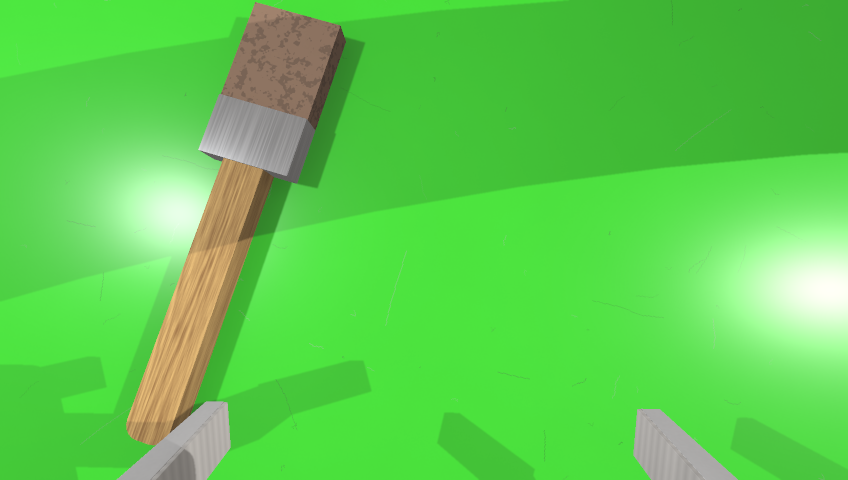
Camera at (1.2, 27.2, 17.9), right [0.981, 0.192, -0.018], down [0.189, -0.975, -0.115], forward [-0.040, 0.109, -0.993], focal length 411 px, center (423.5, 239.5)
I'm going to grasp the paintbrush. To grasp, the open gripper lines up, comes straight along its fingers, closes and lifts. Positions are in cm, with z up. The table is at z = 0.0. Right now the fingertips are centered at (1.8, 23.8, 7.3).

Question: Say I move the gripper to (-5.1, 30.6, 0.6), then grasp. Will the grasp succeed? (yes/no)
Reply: yes
